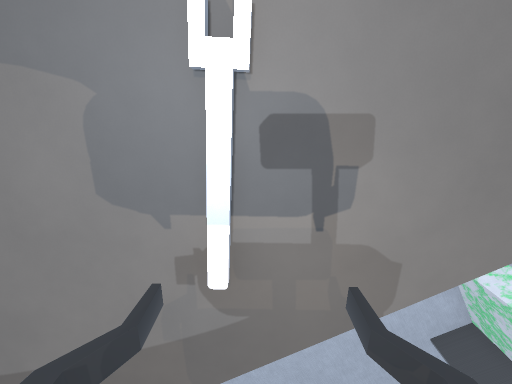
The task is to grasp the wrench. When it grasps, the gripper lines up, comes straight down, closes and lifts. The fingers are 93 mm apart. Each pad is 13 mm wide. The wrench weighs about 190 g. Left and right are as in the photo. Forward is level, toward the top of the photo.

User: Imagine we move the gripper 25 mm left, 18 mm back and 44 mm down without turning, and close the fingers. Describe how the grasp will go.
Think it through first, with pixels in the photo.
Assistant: Open fingertips: (152, 271) and (286, 274)
Their height above the table: 6 mm
Way in: clear.
The fingers overlap it by 3 mm from their tips.
Width at the pads: 14 mm
Once gripped, the pads press on it head-on.
Weight: about 190 g
Center of mass: (219, 152), 83 mm horizontally from the middle of where it's gripped
The pads can hold that.
Answer: It's held firmly, and lifts cleanly.

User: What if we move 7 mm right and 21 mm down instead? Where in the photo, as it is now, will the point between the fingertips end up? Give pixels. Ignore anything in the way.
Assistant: (266, 271)

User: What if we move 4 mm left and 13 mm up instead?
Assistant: (245, 316)

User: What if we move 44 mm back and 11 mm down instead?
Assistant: (254, 344)

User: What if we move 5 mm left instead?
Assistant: (244, 296)

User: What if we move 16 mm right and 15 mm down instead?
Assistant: (282, 277)

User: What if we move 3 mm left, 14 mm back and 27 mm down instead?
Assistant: (249, 284)

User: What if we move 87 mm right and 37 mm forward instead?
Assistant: (445, 228)
